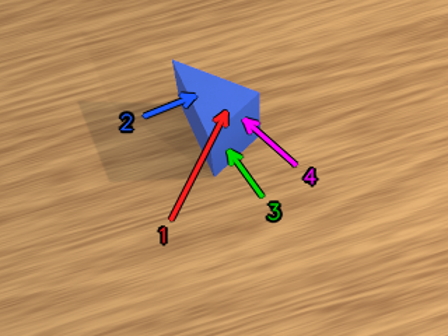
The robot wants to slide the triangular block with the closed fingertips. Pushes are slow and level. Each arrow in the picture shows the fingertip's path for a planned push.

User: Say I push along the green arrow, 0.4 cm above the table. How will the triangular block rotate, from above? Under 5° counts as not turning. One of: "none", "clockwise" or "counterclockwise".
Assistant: none
